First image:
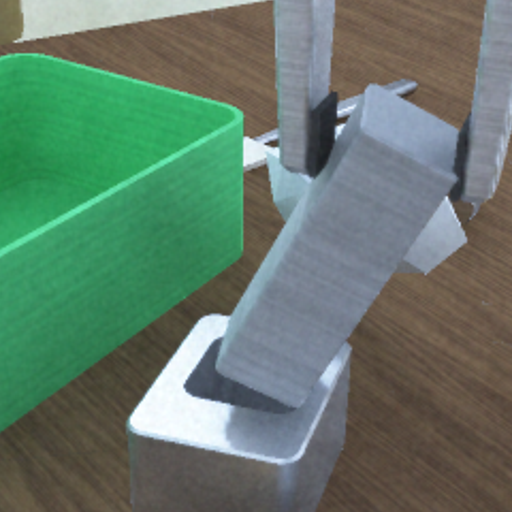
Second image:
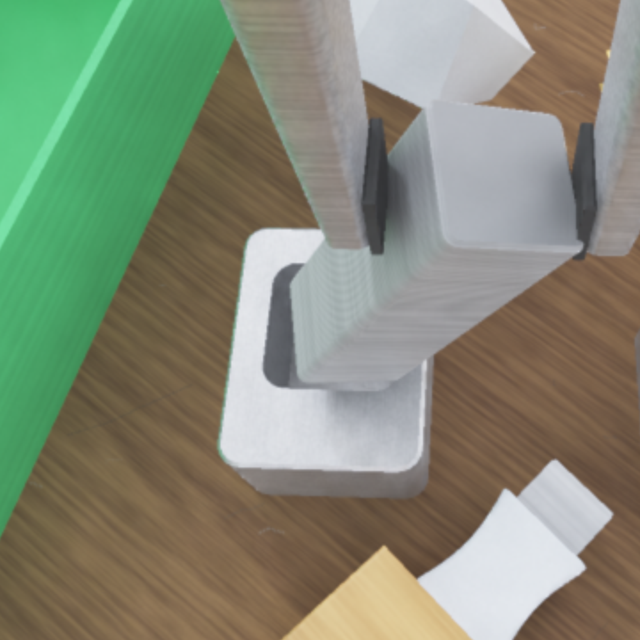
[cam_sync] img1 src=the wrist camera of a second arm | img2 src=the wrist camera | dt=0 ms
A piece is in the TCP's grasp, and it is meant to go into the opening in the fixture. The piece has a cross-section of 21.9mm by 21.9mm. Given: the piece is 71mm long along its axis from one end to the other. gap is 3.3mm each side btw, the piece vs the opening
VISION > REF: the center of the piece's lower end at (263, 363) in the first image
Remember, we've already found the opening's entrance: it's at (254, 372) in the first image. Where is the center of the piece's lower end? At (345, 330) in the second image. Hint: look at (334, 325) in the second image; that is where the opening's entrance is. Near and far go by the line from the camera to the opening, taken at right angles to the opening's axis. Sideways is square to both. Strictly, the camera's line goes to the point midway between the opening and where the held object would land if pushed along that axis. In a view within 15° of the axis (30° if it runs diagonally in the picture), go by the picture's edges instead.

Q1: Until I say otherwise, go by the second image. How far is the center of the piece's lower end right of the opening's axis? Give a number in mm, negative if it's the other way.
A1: +1.7

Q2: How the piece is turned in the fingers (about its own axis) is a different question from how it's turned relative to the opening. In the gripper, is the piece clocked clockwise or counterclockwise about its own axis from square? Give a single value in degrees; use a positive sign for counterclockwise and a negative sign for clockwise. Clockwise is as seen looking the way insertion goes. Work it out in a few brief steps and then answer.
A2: Across its tip, its midline runs from (340, 283) to (350, 379)
Square in the fingers, that would run from (349, 284) to (341, 378)
So it's rolled about 10° counterclockwise
Answer: +10

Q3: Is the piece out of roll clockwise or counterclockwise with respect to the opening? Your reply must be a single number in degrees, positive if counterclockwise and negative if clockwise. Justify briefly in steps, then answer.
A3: Across its tip, its midline runs from (340, 283) to (350, 379)
Matched to the opening, that would run from (349, 284) to (341, 378)
So it's rolled about 10° counterclockwise
Answer: +10

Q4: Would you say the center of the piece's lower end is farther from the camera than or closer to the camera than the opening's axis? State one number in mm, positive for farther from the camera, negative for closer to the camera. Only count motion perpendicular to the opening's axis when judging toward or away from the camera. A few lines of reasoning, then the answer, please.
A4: The second image: tip at (345, 330), opening at (334, 325)
The first image: tip at (263, 363), opening at (254, 372)
Let g be the gap along the axis, d the offset away from the second image's camera, and s the offset to the right in the second image
s ≈ 1.7 mm
In the second image it looks -1.8 mm out along the axis: 0.38 g + 0.92 d - 0.01 s = -1.8
In the first image it looks 2.2 mm out along the axis: 0.82 g + 0.56 d + 0.05 s = 2.2
Solving: g = 5.4 mm, d = -4.2 mm
Answer: -4.2

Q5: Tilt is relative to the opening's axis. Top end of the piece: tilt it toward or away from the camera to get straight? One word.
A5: away

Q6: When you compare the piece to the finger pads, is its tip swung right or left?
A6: left
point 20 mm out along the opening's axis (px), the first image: (255, 301)
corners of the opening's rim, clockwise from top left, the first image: (218, 332), (326, 352), (293, 417), (176, 393)
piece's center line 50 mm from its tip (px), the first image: (364, 205)
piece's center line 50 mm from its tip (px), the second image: (446, 233)
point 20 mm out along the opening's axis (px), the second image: (320, 287)
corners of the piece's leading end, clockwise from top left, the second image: (292, 282), (386, 284), (397, 378), (300, 380)
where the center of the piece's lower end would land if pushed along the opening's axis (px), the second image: (348, 340)
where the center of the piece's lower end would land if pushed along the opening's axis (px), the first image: (262, 382)

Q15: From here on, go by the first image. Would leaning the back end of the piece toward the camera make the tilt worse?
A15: Yes

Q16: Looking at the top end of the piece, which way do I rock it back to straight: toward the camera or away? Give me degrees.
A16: Away from the camera, 8°
